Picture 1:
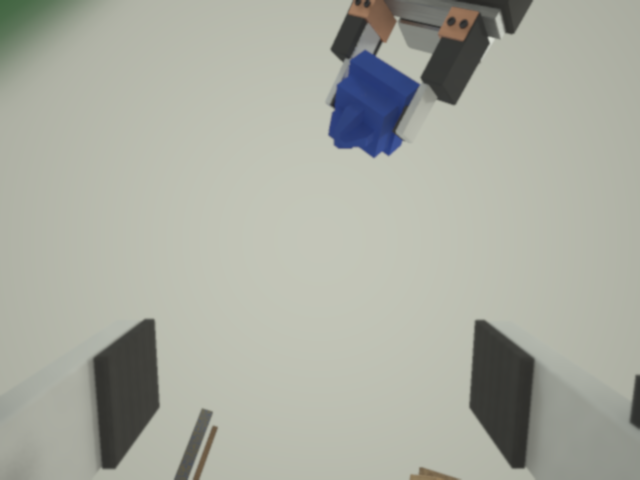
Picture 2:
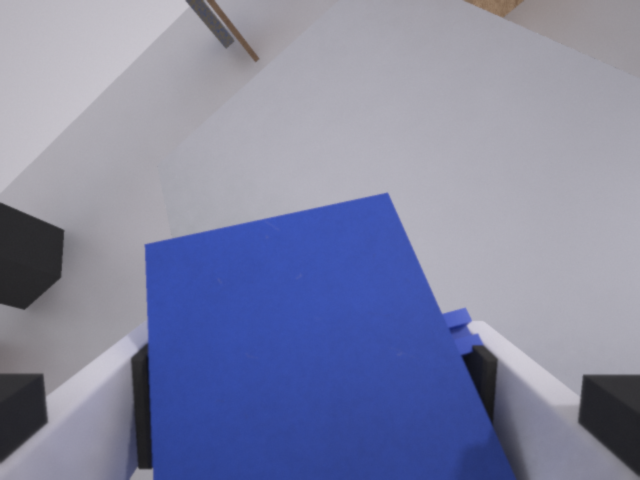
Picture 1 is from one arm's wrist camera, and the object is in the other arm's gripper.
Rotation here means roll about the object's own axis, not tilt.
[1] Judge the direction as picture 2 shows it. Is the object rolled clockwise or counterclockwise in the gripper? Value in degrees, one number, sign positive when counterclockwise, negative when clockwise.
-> +15

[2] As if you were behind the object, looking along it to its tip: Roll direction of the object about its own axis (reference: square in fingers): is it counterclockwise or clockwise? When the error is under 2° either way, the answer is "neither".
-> Counterclockwise

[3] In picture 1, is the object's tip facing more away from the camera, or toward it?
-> Toward

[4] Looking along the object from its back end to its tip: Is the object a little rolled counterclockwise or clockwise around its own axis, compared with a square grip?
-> Counterclockwise
